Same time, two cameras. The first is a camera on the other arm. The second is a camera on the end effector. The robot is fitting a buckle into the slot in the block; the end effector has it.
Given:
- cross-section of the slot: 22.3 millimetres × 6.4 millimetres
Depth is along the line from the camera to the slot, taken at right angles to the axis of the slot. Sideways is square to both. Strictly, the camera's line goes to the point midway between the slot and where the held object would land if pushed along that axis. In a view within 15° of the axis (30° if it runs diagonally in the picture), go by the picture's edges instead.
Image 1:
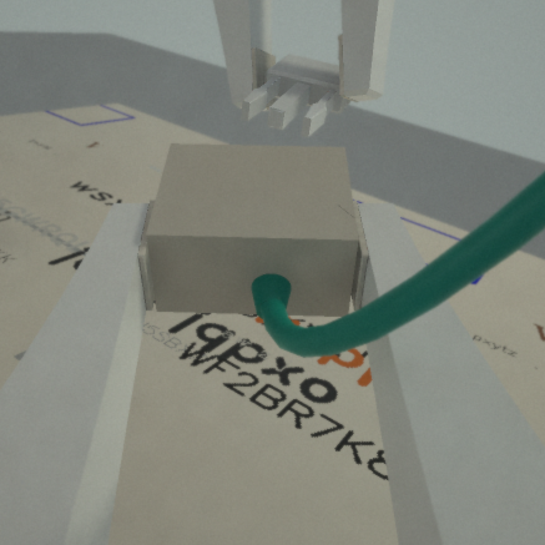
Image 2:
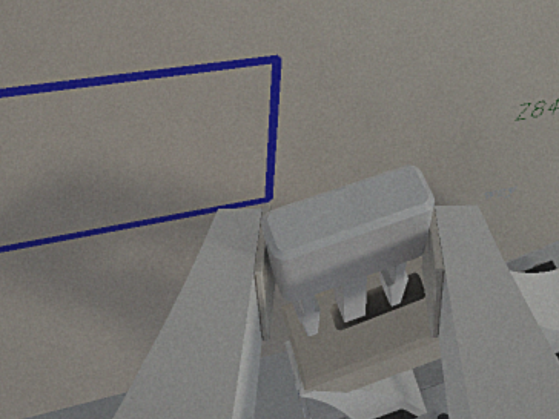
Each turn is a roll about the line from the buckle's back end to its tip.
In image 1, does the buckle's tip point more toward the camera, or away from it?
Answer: Toward

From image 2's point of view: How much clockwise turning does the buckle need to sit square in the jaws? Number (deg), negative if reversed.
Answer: 20
